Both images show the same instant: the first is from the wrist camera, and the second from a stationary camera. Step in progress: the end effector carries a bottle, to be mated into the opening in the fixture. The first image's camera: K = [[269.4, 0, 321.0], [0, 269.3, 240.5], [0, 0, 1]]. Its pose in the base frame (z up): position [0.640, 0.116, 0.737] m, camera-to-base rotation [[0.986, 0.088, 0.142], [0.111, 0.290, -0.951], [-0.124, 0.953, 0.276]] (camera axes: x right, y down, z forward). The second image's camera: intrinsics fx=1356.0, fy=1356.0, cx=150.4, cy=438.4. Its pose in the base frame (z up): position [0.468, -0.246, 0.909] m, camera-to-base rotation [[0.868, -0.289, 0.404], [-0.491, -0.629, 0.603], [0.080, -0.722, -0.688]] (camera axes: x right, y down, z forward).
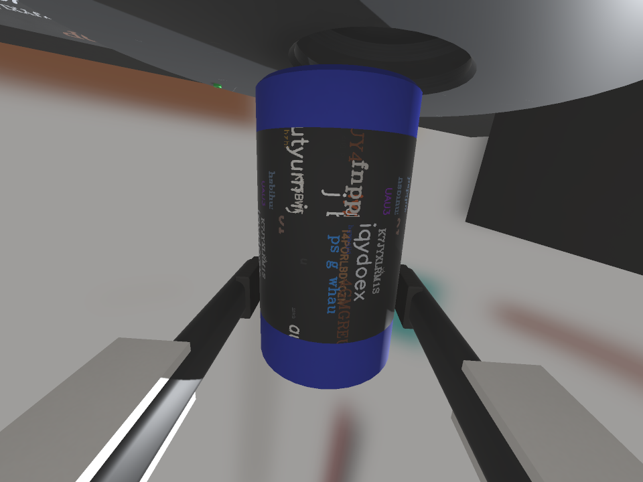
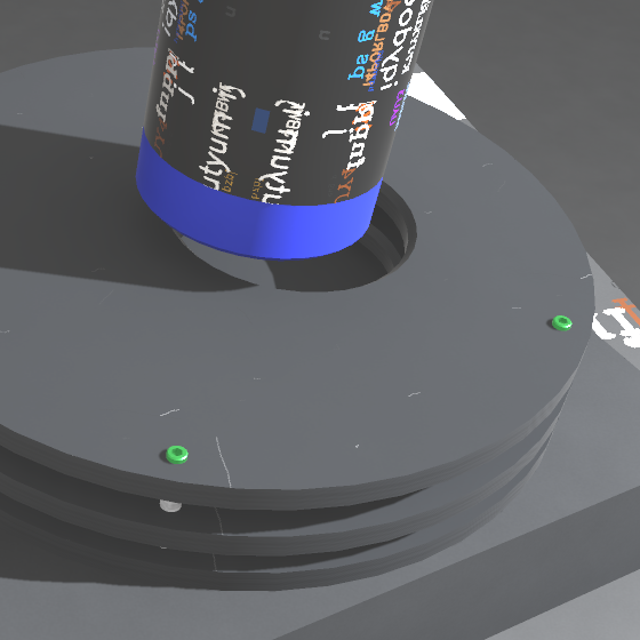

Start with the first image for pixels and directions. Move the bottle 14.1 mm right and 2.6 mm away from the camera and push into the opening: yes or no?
No. Tilt the bottle's tail end 5° left, pivoting on its leading end. Then make that move, and slide it straight in.
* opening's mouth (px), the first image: (377, 71)
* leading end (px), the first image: (338, 91)
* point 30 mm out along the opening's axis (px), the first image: (364, 151)
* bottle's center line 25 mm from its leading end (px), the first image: (334, 157)
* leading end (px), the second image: (252, 198)
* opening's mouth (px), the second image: (291, 214)
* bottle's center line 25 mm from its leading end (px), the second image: (271, 113)
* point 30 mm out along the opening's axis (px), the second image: (308, 118)
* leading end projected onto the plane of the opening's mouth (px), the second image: (248, 226)
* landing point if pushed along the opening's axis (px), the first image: (341, 65)
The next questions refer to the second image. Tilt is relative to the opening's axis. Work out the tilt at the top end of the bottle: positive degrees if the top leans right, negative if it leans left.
+3°
